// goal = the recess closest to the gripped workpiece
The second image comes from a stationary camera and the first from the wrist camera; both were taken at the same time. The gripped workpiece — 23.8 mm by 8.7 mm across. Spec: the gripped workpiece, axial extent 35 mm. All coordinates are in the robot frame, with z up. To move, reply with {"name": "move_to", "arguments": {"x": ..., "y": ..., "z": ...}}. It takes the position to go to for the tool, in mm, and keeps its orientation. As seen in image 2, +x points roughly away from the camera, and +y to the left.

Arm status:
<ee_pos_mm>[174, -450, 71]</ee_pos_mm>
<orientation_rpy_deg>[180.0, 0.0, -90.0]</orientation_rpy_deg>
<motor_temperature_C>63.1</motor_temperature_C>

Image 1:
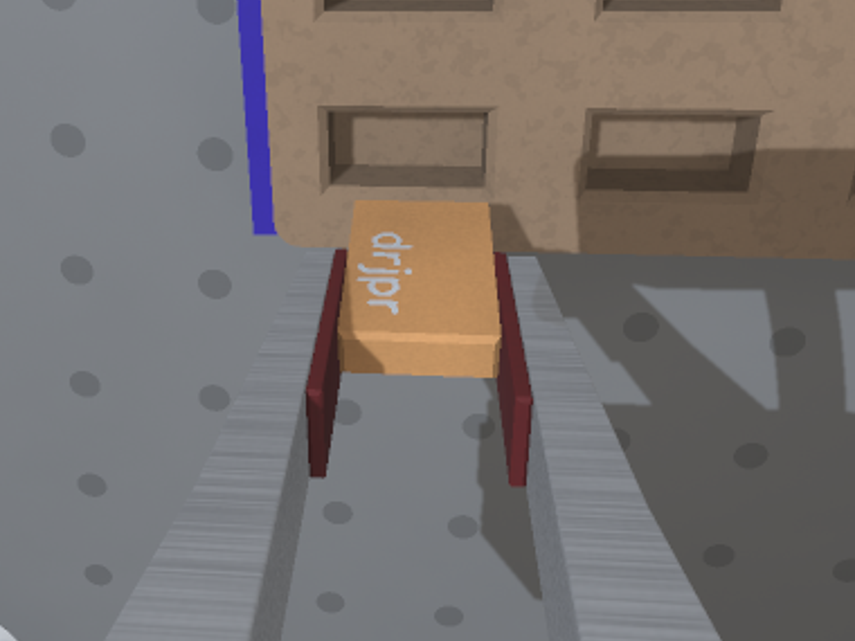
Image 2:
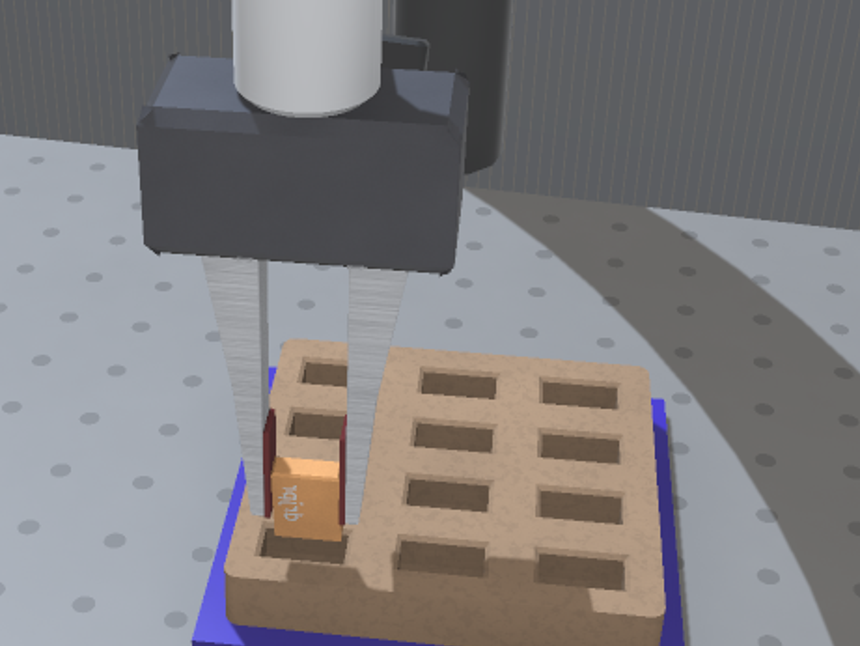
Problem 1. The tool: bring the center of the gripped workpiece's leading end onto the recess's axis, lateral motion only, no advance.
{"name": "move_to", "arguments": {"x": 181, "y": -447, "z": 71}}

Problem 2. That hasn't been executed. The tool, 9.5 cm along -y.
{"name": "move_to", "arguments": {"x": 174, "y": -545, "z": 71}}
